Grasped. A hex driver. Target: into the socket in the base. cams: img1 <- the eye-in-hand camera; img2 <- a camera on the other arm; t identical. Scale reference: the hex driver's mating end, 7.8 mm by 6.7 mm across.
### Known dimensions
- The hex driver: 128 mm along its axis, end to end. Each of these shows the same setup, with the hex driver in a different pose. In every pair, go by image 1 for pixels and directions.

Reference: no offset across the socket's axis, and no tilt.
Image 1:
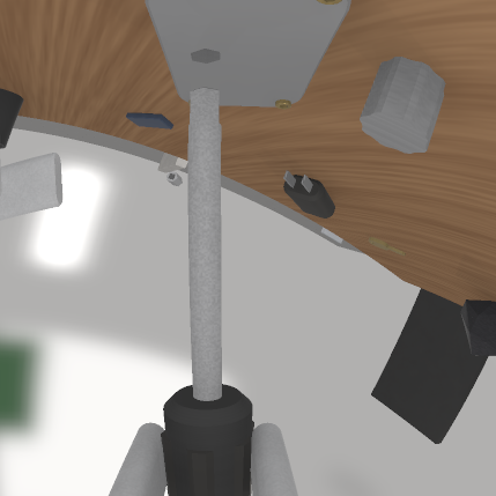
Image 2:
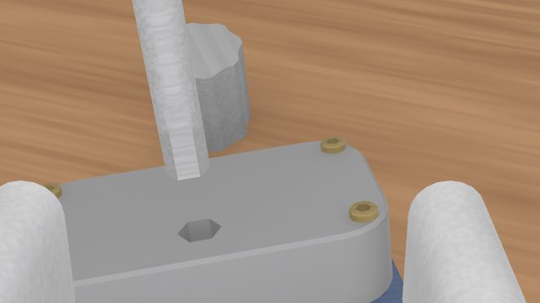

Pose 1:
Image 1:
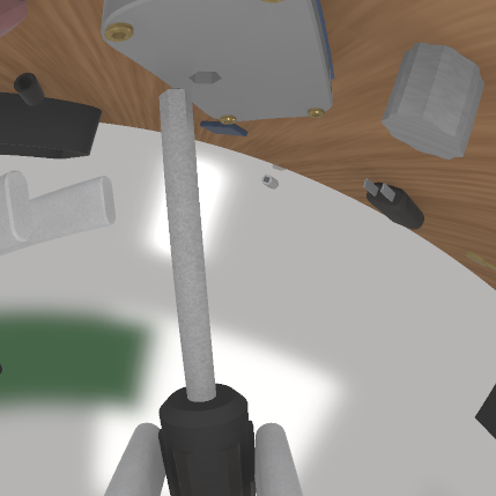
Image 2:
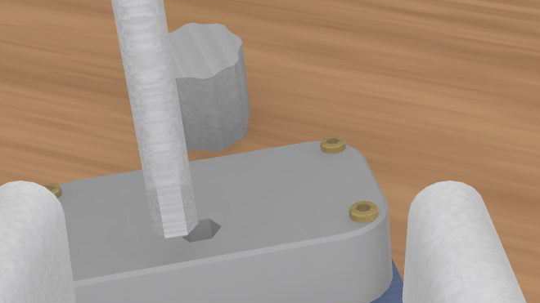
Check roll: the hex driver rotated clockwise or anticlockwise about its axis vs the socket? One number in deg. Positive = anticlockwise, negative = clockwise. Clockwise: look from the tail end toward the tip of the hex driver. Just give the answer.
-1
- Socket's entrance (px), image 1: (205, 77)
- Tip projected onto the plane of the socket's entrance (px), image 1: (175, 77)
